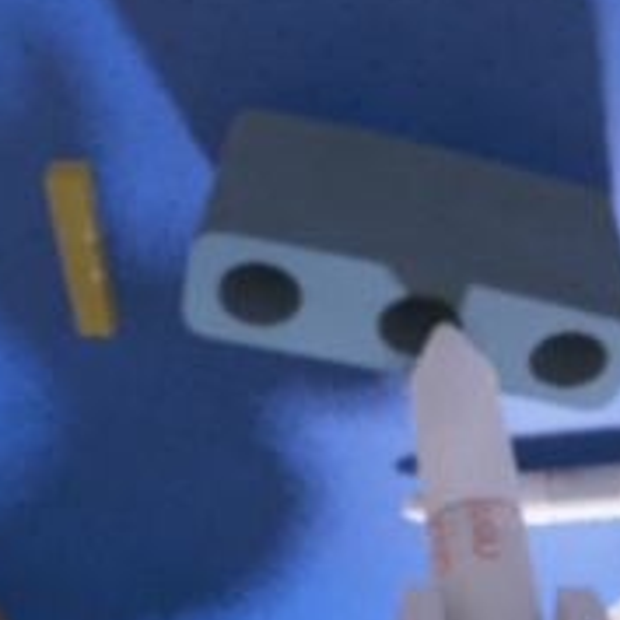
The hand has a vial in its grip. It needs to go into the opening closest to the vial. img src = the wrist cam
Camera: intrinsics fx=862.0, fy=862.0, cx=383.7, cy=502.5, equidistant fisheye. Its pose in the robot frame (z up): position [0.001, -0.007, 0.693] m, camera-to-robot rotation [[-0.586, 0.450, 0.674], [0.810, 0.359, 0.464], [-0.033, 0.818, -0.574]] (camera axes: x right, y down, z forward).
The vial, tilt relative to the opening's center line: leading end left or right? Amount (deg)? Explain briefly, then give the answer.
Leading end at [444, 331]
50 mm back along its center line: [470, 496]
If it were straight, that would be at [447, 500]
The difference has a component of 22.8 px right
At about 4.88 px/mm, that's 22.8 / 4.88 = 4.7 mm
Its rear end leans asin(4.7 / 50) = 5° that way, so its leading end points left
Answer: 5 degrees left
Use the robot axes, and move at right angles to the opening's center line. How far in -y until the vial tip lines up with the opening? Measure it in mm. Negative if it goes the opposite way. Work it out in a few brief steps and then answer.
Move right ≈ -6.1 mm, along [-0.62, 0.78, 0.00]
Move away from the camera ≈ -1.1 mm, along [0.78, 0.62, 0.00]
y: -6.1 × 0.78 + -1.1 × 0.62 = -5.4 mm
Answer: 5.4
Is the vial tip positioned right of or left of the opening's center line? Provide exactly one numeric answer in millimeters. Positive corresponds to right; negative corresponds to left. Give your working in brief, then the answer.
Leading end at [444, 331], opening at [419, 327]
Gap along the axis ≈ 0.4 mm
Pushed straight in, it lands at [444, 330]
Its miss has a component of 25.3 px right
Scale that way ≈ 4.14 px/mm
Offset = 25.3 / 4.14 = 6.1 mm
Answer: 6.1
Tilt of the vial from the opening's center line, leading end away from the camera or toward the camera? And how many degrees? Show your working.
Leading end at [444, 331]
50 mm back along its center line: [470, 496]
If it were straight, that would be at [447, 500]
The difference has a component of 3.6 px toward the camera
At about 2.84 px/mm, that's 3.6 / 2.84 = 1.3 mm
Its rear end leans asin(1.3 / 50) = 1° that way, so its leading end points away from the camera
Answer: 1 degree away
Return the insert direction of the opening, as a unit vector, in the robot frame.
[0.00, 0.00, -1.00]
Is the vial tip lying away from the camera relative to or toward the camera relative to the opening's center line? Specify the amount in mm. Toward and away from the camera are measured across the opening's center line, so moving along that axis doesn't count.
1.1 mm away
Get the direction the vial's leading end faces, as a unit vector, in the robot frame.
[0.08, -0.06, -1.00]
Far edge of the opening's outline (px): [420, 357]
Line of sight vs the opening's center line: 43 degrees
